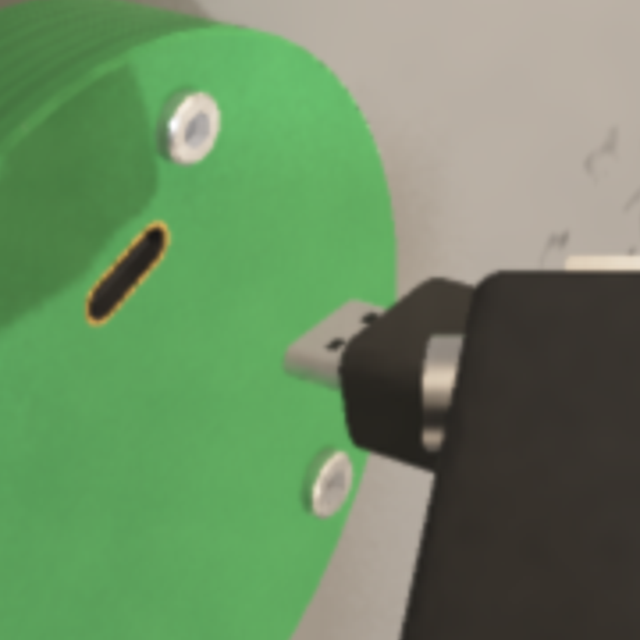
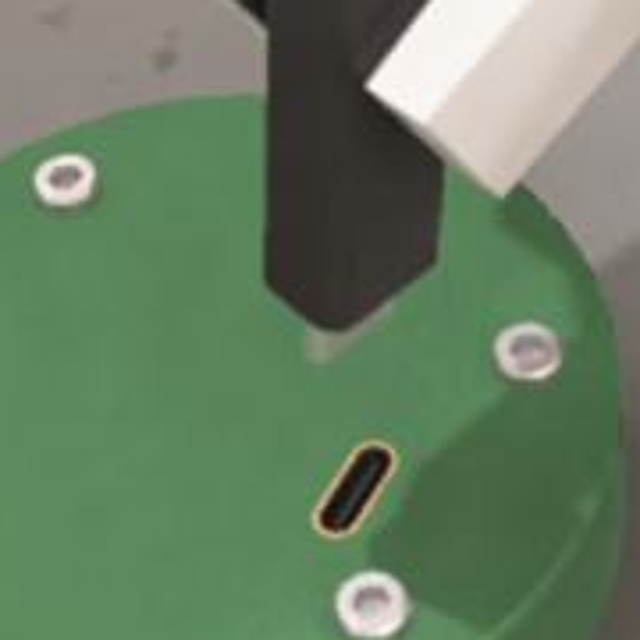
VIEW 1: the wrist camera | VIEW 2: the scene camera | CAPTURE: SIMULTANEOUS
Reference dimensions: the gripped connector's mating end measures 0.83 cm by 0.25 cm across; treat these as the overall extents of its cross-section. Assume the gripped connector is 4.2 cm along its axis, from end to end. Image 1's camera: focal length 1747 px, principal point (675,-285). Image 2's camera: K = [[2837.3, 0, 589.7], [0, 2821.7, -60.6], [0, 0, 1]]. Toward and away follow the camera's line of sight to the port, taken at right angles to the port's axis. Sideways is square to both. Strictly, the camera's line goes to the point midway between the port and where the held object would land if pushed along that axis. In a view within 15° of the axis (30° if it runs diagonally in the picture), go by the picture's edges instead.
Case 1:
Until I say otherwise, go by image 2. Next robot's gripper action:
Swing the gripped connector's tail end 6° to the left, pivoting on its tip. Turn it 17° anticlockwise, as seen from its tail end. Shift the gripped connector 0.9 mm to the left. Then slide it straight in.
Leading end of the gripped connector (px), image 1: (320,336)
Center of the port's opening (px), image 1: (127,272)
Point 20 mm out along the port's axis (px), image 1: (333,337)
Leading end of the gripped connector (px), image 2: (348,330)
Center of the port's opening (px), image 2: (355,489)
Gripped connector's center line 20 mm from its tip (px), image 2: (356,149)
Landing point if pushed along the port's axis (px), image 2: (366,485)
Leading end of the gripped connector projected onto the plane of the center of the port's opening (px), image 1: (119,273)

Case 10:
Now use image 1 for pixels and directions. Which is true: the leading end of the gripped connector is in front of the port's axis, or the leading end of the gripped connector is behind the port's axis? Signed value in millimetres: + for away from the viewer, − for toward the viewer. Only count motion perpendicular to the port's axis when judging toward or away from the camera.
-0.9

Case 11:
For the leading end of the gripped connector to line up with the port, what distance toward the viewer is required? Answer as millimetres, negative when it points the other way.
-0.9

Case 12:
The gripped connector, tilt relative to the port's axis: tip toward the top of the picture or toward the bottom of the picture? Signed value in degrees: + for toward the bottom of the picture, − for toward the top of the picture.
1
